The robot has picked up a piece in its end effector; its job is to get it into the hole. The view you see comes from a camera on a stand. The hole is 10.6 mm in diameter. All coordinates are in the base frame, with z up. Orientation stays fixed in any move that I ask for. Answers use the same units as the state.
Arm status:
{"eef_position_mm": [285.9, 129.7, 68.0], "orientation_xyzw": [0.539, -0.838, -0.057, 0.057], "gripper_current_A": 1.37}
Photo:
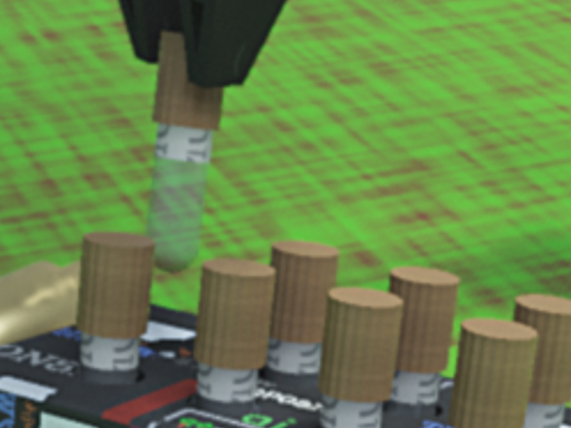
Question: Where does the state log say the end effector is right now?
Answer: [285.9, 129.7, 68.0]
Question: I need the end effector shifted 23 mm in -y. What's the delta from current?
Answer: [0.0, -23.0, 0.0]
